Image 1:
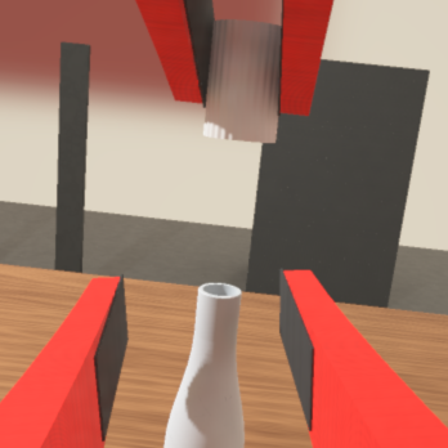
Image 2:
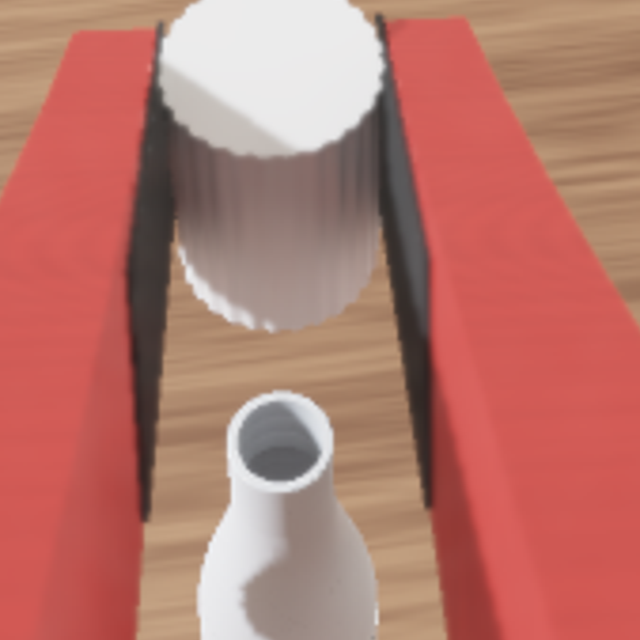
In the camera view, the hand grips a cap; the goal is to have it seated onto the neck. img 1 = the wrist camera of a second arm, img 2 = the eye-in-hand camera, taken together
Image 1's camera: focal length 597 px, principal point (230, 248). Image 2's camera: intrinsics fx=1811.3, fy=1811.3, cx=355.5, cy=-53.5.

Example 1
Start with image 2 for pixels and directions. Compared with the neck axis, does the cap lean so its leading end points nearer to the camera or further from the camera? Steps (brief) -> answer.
Leading end at (280, 243)
20 mm back along its center line: (272, 105)
If it were straight, that would be at (274, 111)
The difference has a component of 5.7 px further from the camera
At about 10.63 px/mm, that's 5.7 / 10.63 = 0.5 mm
Its top leans asin(0.5 / 20) = 1° that way, so its leading end points nearer to the camera
=> Nearer
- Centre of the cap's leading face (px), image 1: (239, 138)
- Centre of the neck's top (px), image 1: (220, 290)
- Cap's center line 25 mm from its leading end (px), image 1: (250, 27)
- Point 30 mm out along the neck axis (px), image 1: (232, 171)
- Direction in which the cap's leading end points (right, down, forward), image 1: [-0.10, 0.97, 0.23]
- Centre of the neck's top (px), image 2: (280, 440)
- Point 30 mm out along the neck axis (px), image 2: (273, 295)
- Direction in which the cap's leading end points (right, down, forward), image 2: [0.00, 0.66, 0.75]
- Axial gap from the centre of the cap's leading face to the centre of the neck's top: 37.7 mm
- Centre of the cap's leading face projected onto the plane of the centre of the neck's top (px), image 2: (288, 433)
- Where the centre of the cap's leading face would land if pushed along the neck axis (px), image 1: (223, 289)
